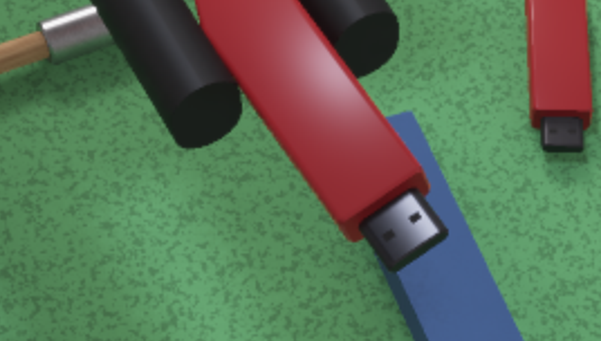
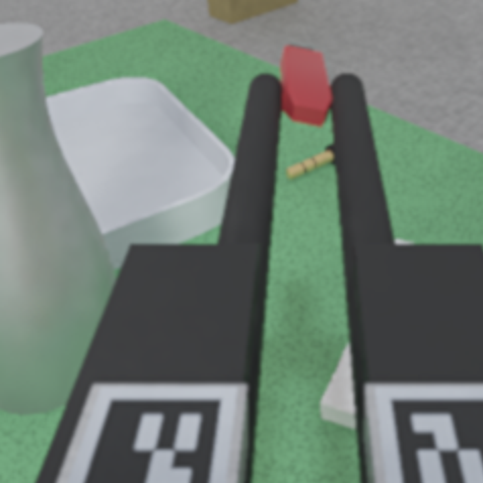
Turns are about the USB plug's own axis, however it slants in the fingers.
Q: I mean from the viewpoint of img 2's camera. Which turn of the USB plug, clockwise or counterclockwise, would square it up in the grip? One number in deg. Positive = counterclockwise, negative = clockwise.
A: 14
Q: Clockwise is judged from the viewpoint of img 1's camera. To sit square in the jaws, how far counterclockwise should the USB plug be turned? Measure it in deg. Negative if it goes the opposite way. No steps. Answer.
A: -14
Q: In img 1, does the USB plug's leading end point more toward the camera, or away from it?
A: Toward
